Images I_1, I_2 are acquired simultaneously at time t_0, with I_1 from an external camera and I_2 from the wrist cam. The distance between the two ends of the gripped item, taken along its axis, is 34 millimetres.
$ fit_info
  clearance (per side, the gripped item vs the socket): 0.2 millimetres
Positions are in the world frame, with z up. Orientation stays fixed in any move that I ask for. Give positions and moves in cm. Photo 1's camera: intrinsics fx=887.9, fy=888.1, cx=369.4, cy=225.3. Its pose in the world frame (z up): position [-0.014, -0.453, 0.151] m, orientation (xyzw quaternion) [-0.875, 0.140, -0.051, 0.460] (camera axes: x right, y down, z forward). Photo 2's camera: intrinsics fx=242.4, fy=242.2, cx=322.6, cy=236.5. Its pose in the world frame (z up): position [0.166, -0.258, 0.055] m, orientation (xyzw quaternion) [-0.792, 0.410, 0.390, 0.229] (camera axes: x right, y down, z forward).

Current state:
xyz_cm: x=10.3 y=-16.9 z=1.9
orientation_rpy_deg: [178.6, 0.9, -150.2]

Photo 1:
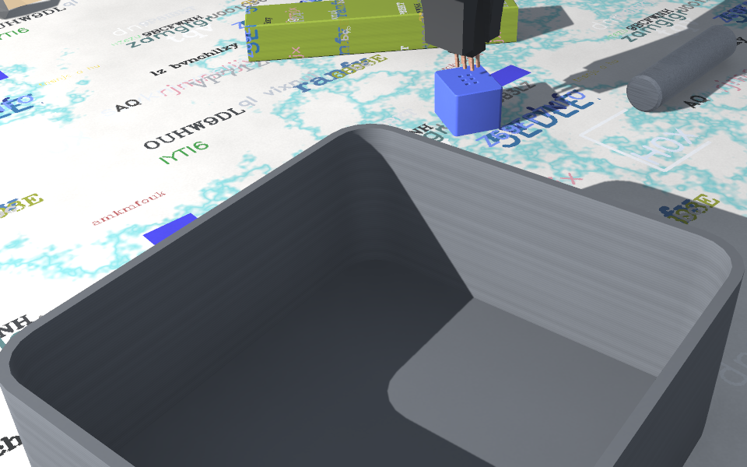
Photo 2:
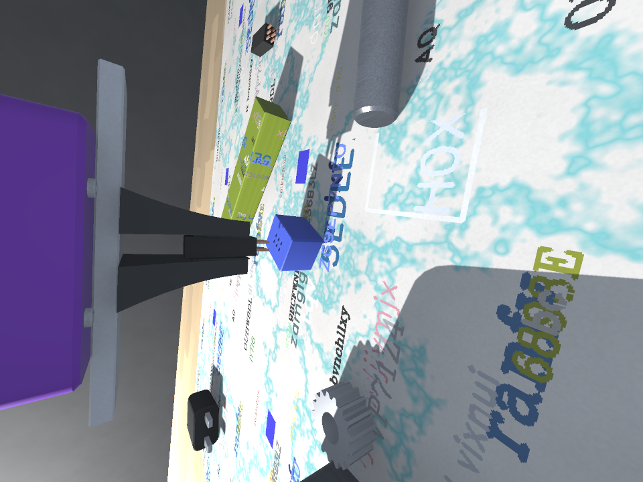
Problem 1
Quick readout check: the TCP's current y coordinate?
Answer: -16.9
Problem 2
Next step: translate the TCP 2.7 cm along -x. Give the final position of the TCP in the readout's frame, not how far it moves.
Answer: x=7.6 y=-16.9 z=1.9
